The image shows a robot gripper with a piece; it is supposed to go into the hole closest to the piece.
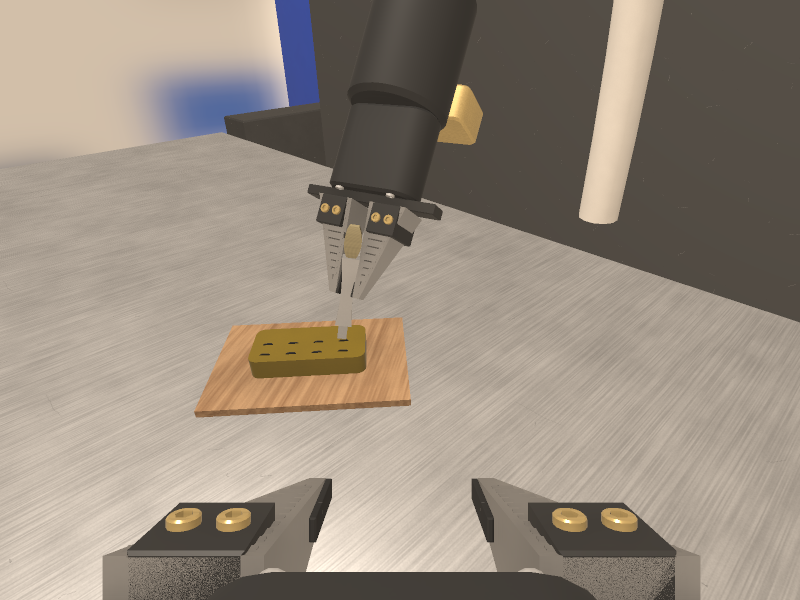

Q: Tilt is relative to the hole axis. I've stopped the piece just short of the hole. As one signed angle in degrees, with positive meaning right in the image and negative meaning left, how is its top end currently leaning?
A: 10°

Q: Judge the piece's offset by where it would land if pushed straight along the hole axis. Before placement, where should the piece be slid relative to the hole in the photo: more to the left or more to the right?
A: It should be slid more to the right.

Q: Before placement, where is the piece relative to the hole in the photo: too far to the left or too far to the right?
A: It's too far to the left.

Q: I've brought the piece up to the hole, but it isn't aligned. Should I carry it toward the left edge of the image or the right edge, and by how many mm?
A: The right edge, 1.1 mm

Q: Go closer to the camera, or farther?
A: Farther.

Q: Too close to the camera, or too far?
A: Too close.
